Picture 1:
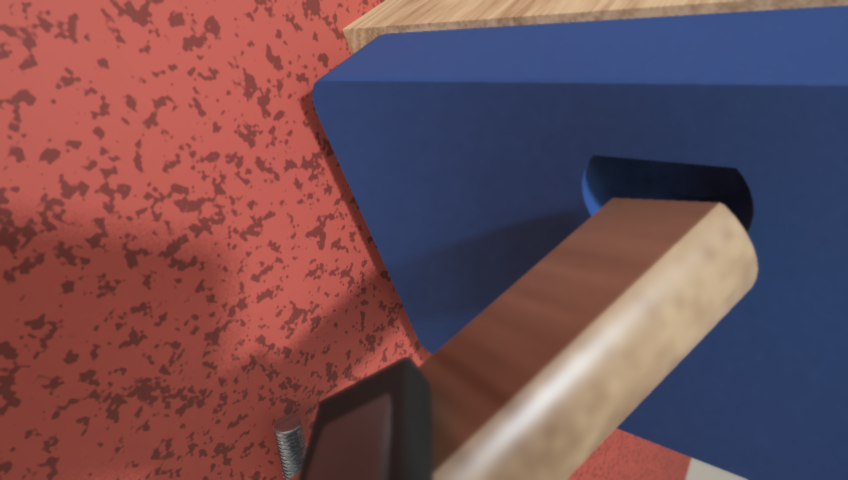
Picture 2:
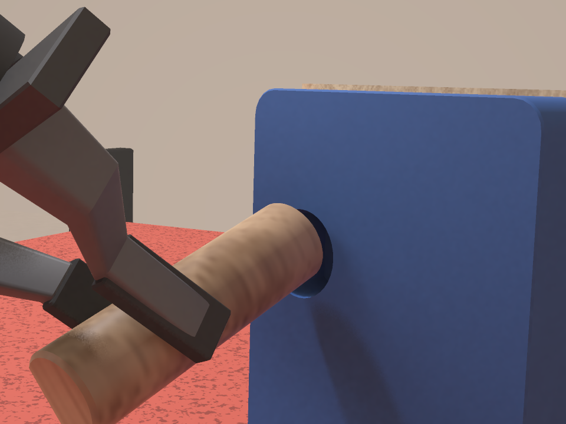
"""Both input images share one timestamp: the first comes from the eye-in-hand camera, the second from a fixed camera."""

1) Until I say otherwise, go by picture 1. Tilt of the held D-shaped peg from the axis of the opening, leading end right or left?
right
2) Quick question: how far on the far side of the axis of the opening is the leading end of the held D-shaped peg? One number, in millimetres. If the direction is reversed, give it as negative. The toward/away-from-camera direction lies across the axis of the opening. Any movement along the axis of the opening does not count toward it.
-0.4
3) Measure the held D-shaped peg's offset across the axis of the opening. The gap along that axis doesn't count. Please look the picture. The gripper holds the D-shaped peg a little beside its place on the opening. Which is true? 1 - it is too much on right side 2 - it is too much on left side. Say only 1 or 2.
1
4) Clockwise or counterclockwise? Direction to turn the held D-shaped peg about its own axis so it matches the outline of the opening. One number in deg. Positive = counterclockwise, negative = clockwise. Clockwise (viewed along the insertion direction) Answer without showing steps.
-22
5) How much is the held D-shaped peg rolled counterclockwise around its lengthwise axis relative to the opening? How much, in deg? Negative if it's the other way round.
22
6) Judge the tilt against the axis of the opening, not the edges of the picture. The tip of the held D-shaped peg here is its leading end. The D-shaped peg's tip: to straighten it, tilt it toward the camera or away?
Away, by 11°.
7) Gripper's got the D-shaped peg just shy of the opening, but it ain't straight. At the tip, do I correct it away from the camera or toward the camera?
Away
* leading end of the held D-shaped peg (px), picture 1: [682, 232]
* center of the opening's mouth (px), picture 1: [660, 202]
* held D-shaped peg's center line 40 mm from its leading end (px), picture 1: [455, 446]
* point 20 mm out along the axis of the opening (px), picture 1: [606, 303]
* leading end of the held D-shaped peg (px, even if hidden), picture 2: [291, 239]
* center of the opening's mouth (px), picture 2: [300, 253]
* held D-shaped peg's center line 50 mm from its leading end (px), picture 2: [145, 340]
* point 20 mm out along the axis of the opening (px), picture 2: [240, 262]
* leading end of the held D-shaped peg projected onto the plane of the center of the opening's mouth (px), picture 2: [303, 238]
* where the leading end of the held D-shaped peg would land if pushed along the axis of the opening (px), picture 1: [691, 212]
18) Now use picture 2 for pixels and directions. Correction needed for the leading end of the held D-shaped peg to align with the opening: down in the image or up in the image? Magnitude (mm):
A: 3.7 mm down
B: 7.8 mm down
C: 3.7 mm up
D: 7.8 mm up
A
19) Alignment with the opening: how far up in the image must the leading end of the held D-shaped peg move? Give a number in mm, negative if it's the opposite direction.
-3.7
